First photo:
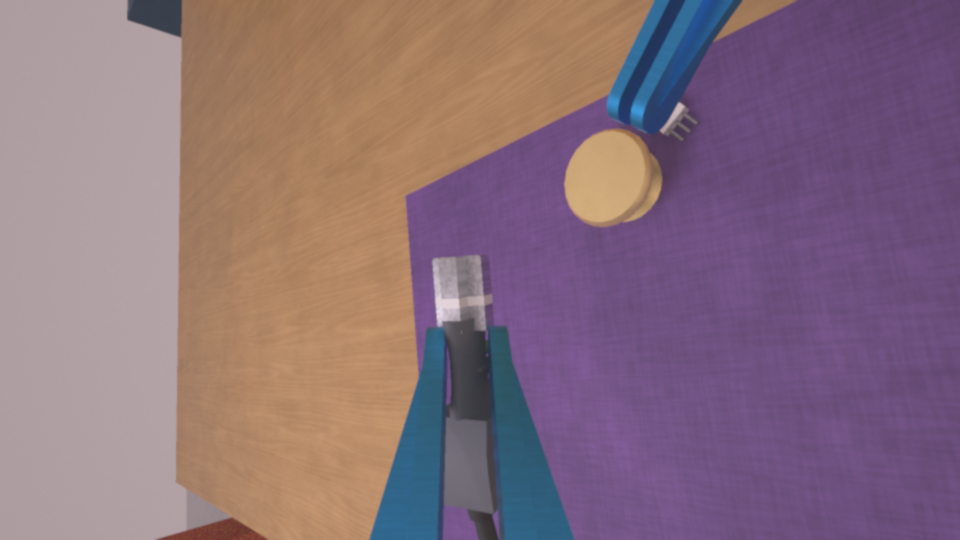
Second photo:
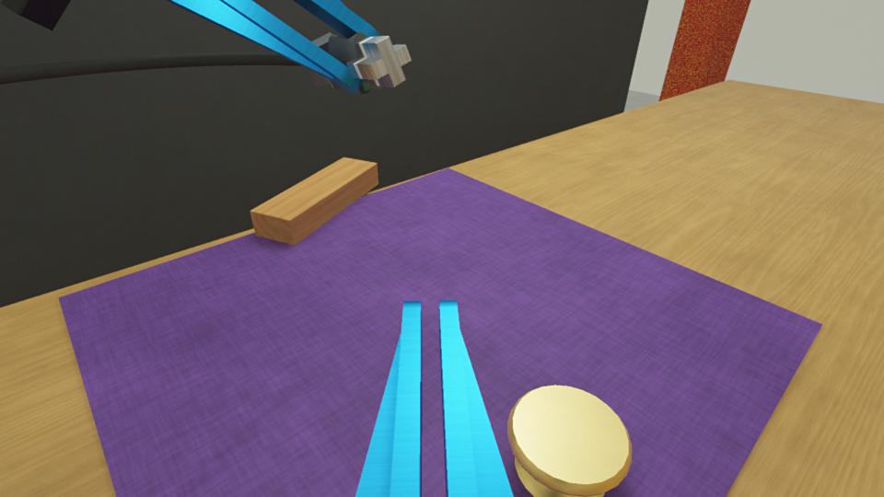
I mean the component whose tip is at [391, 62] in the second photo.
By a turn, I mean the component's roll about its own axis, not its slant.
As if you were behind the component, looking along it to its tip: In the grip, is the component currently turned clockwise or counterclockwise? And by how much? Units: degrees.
Counterclockwise, 28°
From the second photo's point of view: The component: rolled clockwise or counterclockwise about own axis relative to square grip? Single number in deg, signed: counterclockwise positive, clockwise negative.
-28
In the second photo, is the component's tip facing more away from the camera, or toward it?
Toward
